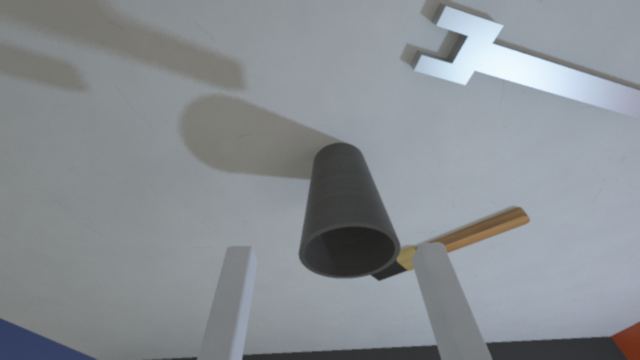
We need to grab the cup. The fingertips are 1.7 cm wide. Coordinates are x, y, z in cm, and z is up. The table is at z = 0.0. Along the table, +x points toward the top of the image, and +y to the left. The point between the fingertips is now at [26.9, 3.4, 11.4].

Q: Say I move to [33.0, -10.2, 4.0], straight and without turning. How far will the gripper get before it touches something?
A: All the way

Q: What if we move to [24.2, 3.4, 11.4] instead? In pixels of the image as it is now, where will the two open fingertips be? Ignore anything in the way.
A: [263, 280] and [402, 277]
